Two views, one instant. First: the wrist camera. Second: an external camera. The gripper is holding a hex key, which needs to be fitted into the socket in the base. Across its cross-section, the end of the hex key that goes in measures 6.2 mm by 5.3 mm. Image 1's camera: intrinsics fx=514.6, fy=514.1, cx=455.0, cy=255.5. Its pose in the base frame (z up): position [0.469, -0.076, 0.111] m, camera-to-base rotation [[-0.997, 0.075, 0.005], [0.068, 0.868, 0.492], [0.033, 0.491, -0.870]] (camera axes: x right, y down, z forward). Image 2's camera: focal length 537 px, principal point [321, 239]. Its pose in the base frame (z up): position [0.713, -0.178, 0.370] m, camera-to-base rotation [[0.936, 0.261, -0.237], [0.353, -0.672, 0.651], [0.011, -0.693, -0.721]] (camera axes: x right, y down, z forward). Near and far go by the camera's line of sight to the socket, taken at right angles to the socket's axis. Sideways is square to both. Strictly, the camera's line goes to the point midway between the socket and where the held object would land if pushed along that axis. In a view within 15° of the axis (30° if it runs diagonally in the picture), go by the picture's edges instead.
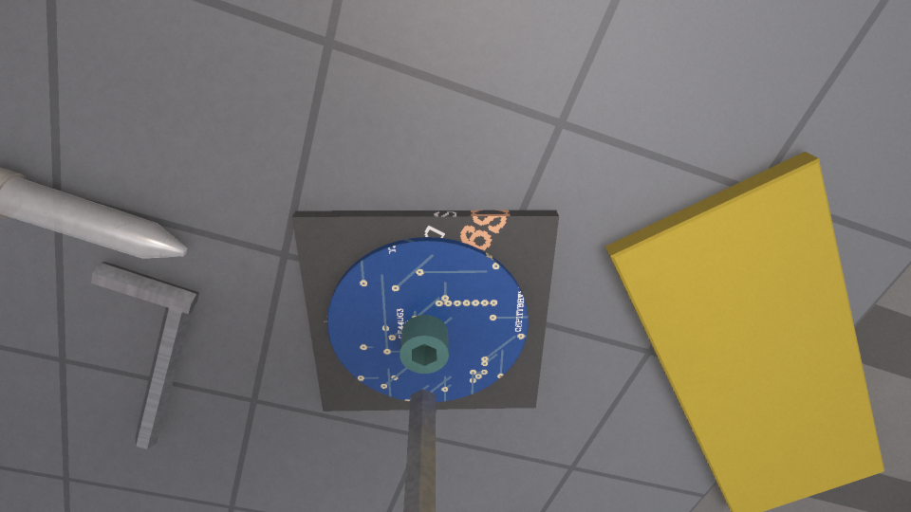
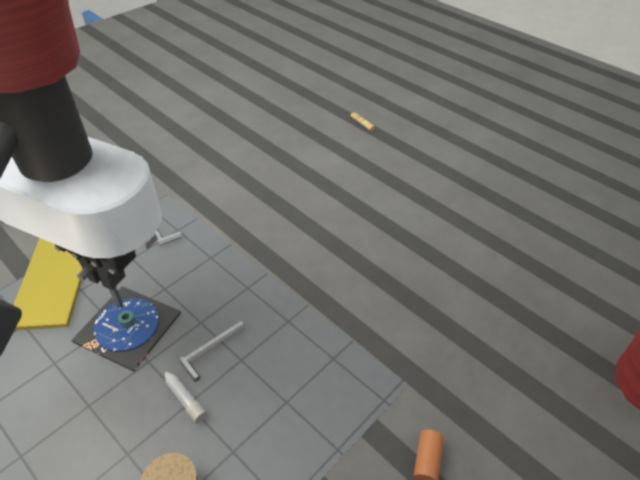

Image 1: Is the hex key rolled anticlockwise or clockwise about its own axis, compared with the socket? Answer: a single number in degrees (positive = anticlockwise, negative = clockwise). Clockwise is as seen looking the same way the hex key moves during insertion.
0
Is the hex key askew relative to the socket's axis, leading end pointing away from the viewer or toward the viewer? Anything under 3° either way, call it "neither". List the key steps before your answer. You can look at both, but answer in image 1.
If it were straight, the hex key would be seen about 45° from end-on
It's seen about 45° from end-on
Its back end leans 45 - 45 = 0°
So: neither
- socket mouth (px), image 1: [424, 355]
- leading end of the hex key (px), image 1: [423, 398]
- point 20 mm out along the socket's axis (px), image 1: [422, 418]
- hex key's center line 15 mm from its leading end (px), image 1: [421, 455]
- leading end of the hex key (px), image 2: [120, 305]
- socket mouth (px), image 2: [125, 316]
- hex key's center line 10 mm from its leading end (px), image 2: [116, 298]
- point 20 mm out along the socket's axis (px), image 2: [119, 301]
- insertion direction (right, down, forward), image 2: [-0.01, 0.69, 0.72]
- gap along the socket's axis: 14.9 mm
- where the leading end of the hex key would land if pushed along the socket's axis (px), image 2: [124, 317]
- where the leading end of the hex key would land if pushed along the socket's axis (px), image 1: [424, 353]
